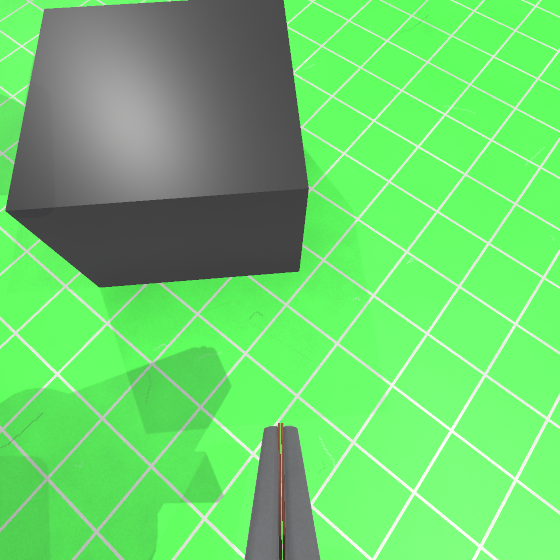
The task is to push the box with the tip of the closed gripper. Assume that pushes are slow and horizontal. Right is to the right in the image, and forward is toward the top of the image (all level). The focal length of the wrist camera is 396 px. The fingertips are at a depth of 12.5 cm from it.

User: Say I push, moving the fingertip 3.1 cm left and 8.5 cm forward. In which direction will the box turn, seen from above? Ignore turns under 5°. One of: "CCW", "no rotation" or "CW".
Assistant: no rotation

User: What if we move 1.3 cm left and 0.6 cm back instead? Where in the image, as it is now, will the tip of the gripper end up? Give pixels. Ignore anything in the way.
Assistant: [240, 460]

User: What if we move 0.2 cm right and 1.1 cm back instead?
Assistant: [288, 477]

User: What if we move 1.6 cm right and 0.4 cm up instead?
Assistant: [333, 438]

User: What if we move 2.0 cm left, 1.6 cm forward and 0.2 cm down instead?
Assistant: [221, 386]

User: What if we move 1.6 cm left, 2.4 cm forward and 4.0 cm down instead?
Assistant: [243, 378]

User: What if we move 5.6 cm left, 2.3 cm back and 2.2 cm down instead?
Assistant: [118, 509]
